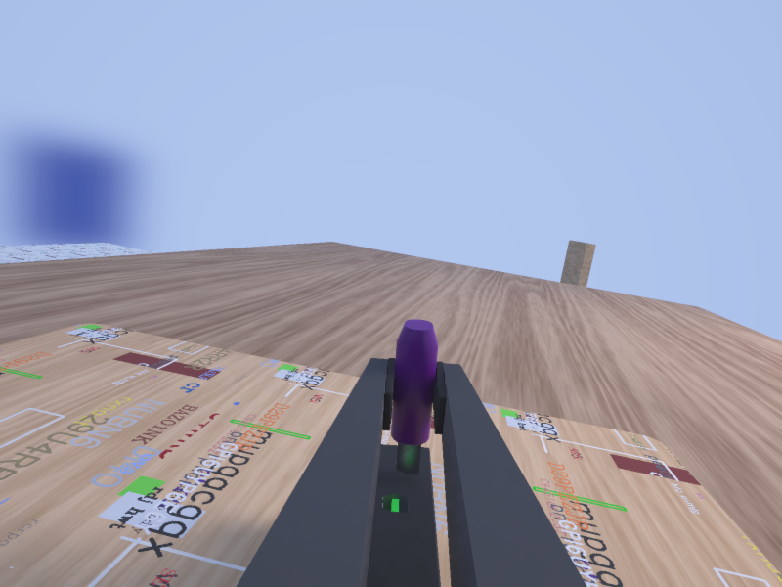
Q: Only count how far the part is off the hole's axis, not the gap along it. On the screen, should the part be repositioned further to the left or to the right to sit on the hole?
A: It should be repositioned further to the left.

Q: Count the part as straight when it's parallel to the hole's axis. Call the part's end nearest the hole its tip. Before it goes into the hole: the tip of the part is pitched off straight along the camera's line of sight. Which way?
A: Away from the lens

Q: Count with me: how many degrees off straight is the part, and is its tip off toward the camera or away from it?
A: 10 degrees, away from the camera.

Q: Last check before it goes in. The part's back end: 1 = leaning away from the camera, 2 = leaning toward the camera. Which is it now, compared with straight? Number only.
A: 2

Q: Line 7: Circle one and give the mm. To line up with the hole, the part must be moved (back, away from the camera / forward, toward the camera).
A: Forward, toward the camera, 15 mm

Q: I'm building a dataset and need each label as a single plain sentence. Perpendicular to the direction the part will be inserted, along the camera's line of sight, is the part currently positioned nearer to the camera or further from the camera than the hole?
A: It is positioned further from the camera.
